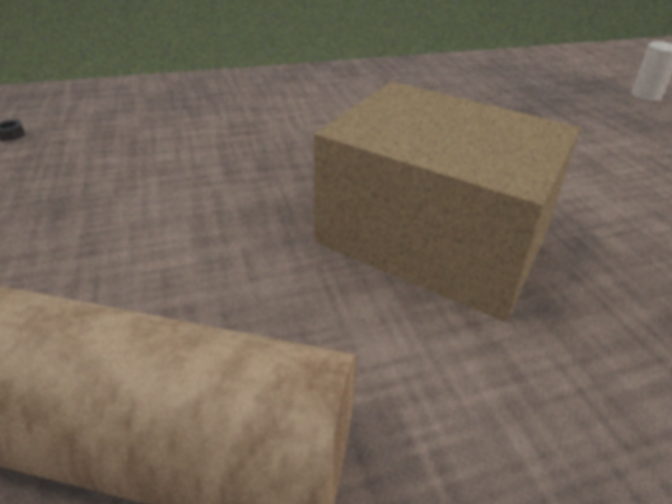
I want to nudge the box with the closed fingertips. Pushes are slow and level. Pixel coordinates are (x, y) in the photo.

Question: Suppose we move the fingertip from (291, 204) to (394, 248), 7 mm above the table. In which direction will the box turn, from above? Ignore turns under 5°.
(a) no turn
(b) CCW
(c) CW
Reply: b

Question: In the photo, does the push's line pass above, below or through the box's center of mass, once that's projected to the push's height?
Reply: Below it

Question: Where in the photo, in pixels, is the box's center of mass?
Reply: (442, 186)

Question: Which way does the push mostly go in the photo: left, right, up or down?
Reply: right
